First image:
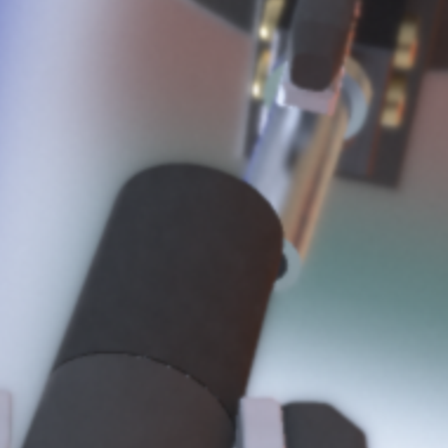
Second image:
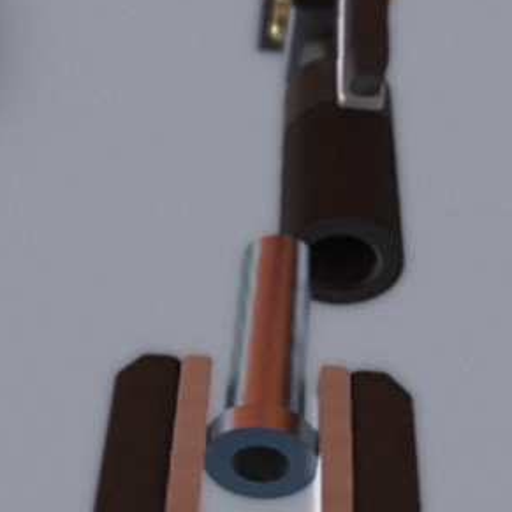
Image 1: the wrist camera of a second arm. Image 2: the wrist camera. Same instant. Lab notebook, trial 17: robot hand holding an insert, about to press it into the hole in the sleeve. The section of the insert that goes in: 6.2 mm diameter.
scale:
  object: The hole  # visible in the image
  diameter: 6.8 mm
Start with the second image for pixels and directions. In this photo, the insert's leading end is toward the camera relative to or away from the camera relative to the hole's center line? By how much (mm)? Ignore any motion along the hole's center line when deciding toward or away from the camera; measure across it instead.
Toward, 4.7 mm
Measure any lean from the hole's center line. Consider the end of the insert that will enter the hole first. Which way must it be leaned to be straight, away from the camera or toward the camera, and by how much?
Toward the camera, 3°
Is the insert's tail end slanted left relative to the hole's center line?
Yes
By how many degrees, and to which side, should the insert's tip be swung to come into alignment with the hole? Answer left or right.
2 degrees, left
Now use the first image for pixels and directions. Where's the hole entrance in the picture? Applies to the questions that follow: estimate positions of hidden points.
(197,227)
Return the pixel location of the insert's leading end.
(259,260)
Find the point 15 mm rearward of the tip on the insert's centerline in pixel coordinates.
(303,132)
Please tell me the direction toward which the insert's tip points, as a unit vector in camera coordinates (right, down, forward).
[-0.30, 0.56, -0.77]
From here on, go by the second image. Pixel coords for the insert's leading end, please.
(277,260)
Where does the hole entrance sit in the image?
(341,263)
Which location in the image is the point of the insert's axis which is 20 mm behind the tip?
(261,453)
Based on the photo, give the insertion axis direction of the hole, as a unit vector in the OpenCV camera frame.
[0.03, -0.63, 0.78]
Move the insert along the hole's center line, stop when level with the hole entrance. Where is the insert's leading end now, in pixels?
(278,226)
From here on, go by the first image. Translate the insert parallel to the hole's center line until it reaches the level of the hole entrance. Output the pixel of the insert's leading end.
(247,302)
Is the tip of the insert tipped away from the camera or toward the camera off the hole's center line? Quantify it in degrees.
Toward, 2 degrees
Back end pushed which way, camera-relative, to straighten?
Toward the camera.
